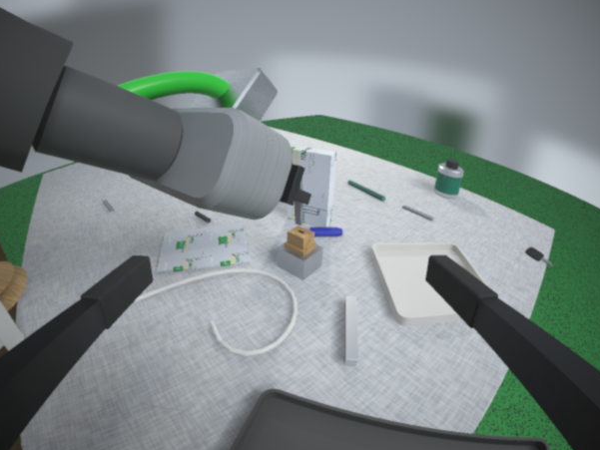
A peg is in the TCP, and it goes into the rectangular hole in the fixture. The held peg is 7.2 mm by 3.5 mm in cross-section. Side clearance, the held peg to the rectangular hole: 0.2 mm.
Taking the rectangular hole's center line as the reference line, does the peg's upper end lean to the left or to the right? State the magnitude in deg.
2 degrees left
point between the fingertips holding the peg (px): (300, 196)
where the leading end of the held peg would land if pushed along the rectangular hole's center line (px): (298, 229)
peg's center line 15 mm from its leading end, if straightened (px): (299, 210)
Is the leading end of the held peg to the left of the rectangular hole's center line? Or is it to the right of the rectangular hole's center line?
left
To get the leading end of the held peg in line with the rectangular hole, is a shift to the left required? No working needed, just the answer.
no
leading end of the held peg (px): (298, 223)
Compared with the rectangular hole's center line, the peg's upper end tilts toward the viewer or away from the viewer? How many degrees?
1 degree away
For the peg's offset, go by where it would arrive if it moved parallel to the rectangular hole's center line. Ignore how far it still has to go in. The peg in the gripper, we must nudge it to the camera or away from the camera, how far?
To the camera, 4.5 mm.
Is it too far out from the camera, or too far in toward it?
Too far out from the camera, 4.5 mm.
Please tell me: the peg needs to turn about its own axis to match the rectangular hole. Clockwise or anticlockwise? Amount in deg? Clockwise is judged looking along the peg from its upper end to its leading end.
Can't tell exactly from this view: probably between 29 degrees clockwise and 32 degrees anticlockwise. A closer look or another angle would help.
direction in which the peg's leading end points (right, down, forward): [0.02, 0.87, 0.49]
